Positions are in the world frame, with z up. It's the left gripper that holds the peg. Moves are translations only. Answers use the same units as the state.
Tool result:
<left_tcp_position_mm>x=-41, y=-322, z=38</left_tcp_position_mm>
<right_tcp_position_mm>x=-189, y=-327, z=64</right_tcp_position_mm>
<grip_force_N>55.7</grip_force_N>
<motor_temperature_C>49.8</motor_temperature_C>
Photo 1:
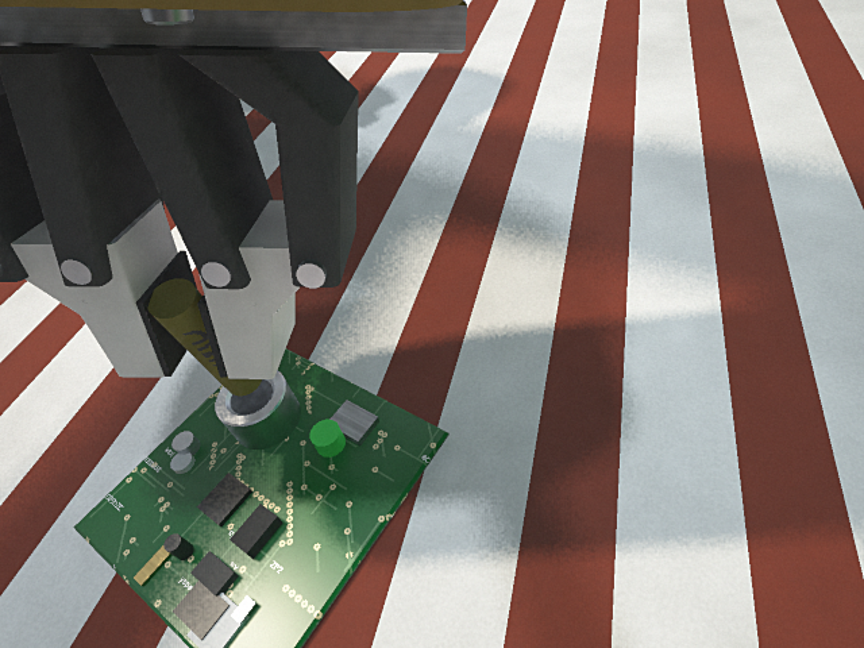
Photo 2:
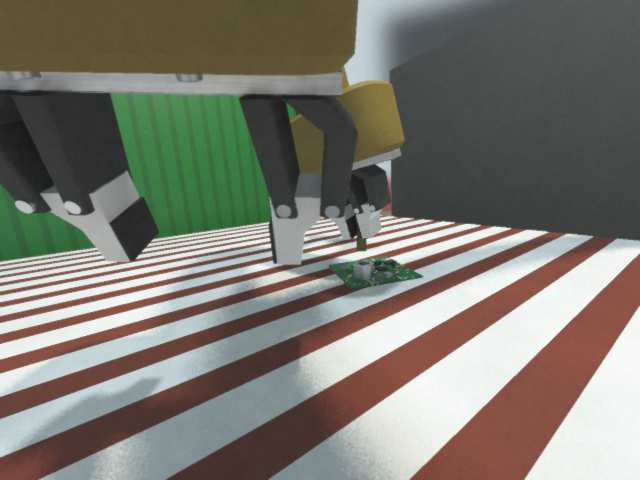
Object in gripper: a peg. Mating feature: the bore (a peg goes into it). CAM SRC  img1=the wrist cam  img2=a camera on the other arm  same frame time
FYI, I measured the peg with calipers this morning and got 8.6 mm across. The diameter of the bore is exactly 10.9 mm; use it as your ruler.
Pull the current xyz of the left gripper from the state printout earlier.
x=-41, y=-322, z=38
